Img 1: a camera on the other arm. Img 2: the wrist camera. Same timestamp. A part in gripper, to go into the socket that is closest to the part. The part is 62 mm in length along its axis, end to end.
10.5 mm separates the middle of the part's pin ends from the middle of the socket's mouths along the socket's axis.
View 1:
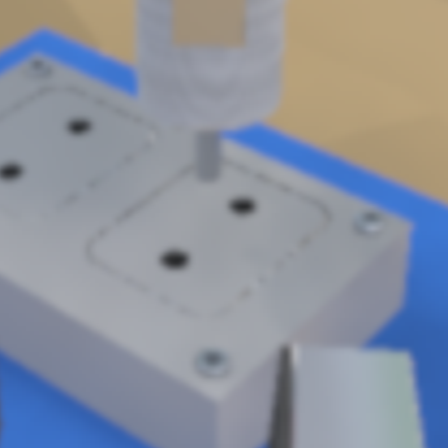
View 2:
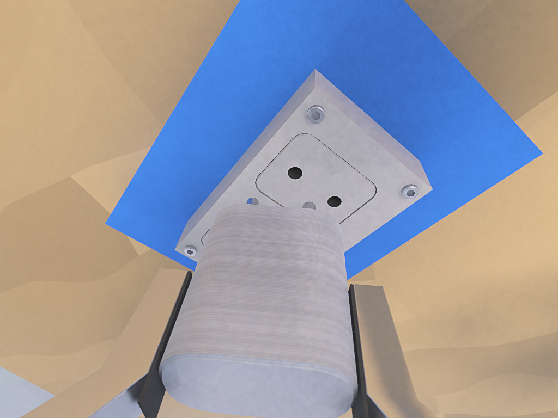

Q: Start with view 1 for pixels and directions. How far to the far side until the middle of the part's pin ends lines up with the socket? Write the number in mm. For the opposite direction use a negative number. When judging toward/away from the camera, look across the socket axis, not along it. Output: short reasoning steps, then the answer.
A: View 1: tip at (210, 144), socket at (209, 232)
View 2: tip at (281, 203), socket at (315, 187)
Let g be the gap along the axis, d the offset away from view 1's camera, and s the offset to the right in view 1
s ≈ 0.2 mm
In view 1 it looks 15.4 mm out along the axis: 0.78 g + 0.63 d = 15.4
In view 2 it looks -11.5 mm across the axis (right is positive): -1.0 d + 0.04 s = -11.5
Solving: g = 10.4 mm, d = 11.5 mm
=> -11.5

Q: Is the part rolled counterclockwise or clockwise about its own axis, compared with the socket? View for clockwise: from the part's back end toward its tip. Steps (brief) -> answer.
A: Across its tip, its midline runs from (198, 144) to (221, 145)
Matched to the socket, that would run from (201, 140) to (219, 149)
So it's rolled about 36° counterclockwise
=> counterclockwise

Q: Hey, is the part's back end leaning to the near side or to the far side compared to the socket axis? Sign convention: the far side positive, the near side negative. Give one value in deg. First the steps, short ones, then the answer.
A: If it were straight, the part would be seen about 55° from end-on
It's seen about 54° from end-on
Its back end leans 55 - 54 = 1° to the near side, so its tip points to the far side
=> -1
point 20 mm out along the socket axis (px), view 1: (208, 138)
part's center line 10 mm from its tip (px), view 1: (210, 97)
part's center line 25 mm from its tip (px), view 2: (274, 256)
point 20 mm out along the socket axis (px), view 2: (314, 224)
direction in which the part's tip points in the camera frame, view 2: [0.08, -0.61, 0.79]
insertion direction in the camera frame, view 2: [0.09, -0.62, 0.78]
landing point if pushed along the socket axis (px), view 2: (283, 186)
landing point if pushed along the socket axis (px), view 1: (210, 192)
